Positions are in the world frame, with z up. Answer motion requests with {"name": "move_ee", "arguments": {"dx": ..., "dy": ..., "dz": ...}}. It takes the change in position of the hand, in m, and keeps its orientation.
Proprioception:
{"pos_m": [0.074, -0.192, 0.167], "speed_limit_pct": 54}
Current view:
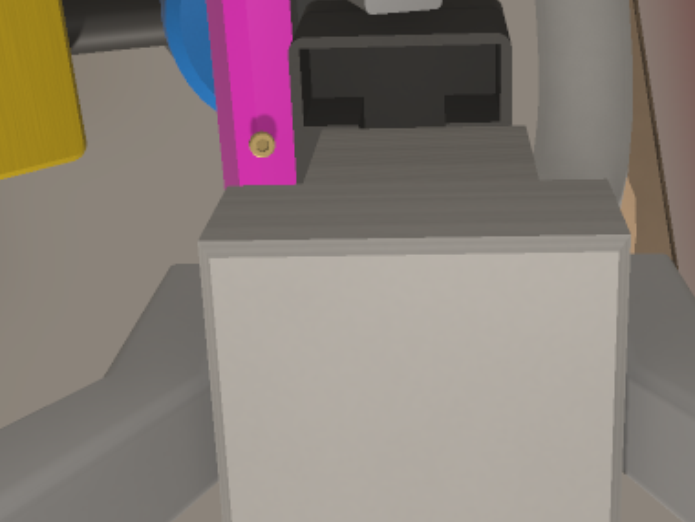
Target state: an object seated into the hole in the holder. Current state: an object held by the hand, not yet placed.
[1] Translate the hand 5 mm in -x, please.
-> {"name": "move_ee", "arguments": {"dx": -0.005, "dy": 0.000, "dz": 0.000}}
